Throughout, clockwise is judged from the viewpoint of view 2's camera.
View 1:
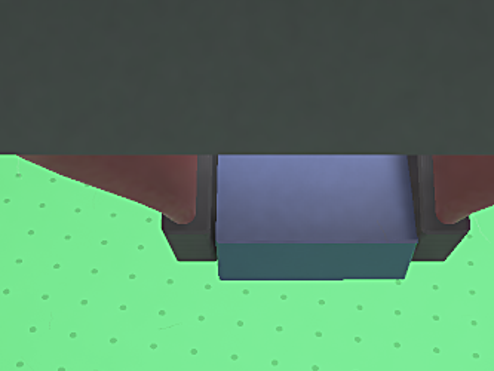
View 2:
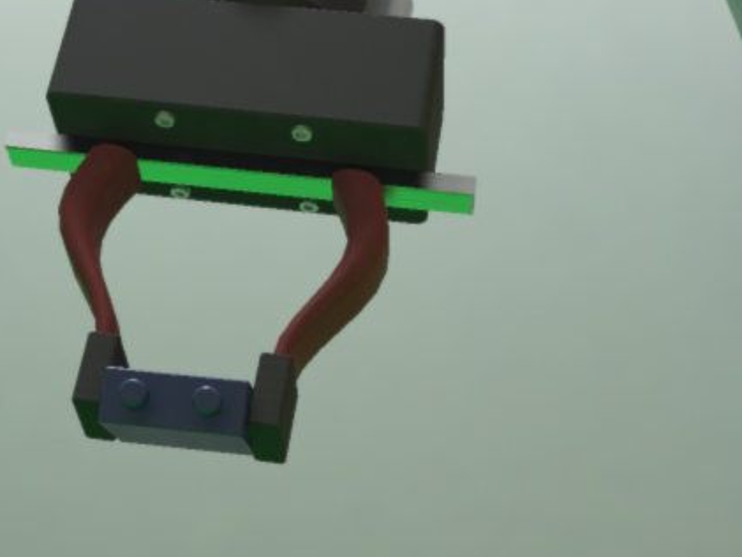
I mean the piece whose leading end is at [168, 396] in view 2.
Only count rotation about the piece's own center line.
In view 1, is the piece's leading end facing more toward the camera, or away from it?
away
